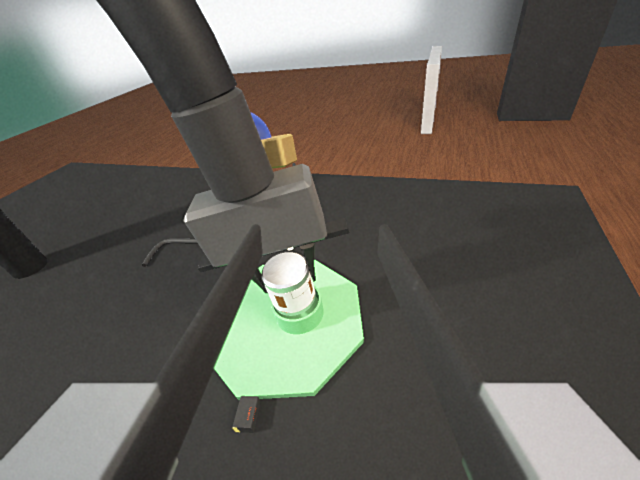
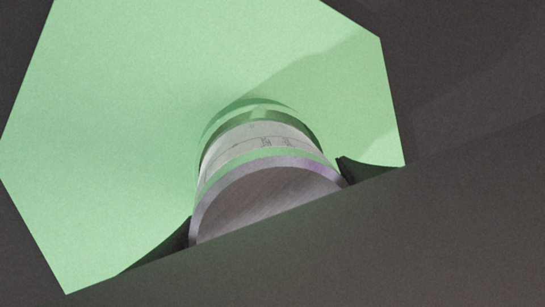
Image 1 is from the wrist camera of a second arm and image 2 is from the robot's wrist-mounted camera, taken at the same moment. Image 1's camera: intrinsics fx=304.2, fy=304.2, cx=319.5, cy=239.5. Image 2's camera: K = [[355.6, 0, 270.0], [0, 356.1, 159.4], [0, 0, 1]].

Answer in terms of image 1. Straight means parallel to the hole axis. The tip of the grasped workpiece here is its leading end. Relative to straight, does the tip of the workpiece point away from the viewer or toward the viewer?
away
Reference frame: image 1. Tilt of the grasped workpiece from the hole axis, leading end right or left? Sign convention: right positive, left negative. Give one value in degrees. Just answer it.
2
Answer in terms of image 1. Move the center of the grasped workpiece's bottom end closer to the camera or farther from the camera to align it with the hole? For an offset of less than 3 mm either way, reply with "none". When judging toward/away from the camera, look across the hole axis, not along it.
none
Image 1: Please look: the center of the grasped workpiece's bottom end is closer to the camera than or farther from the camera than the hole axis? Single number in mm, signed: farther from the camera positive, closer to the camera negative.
0.5
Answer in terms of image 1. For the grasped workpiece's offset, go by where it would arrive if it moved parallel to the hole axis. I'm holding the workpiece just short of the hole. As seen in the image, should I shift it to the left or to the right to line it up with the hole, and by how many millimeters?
To the right, 1.0 mm
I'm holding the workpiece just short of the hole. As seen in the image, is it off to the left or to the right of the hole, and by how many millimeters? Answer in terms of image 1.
To the left, 1.0 mm
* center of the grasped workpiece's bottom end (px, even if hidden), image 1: (294, 298)
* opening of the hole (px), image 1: (296, 299)
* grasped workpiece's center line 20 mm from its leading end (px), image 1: (290, 286)
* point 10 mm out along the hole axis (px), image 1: (294, 293)
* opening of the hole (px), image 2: (263, 173)
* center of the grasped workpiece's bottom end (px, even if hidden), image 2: (261, 175)
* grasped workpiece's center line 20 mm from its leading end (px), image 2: (267, 198)
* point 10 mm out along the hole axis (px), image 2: (266, 181)
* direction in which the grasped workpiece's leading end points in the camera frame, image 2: [-0.12, -0.31, 0.94]
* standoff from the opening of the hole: 2.4 mm
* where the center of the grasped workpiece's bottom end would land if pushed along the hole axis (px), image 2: (260, 173)
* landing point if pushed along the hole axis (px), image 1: (295, 299)
